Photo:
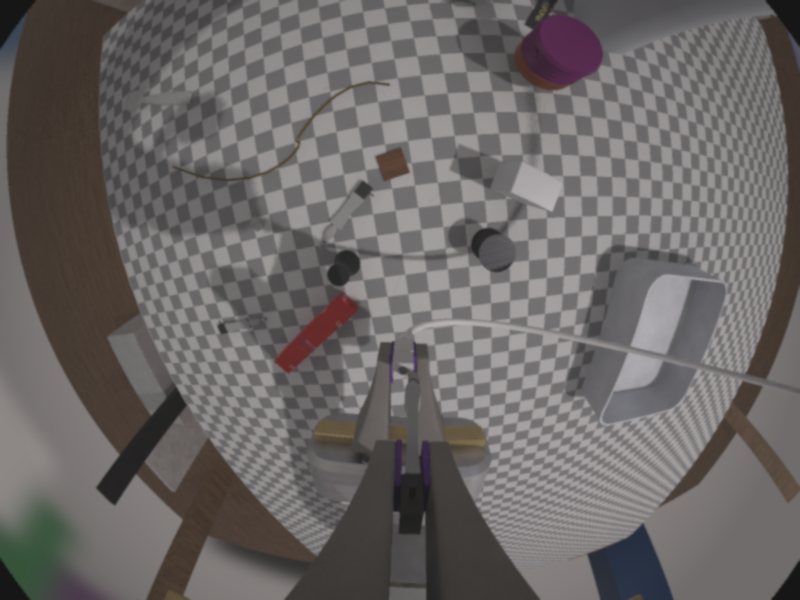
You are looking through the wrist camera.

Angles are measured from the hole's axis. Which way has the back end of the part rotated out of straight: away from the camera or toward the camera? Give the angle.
Toward the camera, 3.4°

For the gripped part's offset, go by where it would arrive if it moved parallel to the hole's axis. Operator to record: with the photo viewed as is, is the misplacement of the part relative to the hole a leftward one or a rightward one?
Rightward

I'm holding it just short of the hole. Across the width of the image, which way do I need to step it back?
To the left.

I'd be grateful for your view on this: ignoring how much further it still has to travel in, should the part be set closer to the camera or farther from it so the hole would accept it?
closer

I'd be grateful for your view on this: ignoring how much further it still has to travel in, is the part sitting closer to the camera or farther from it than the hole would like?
farther

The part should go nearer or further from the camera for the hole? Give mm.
Nearer, 2 mm.
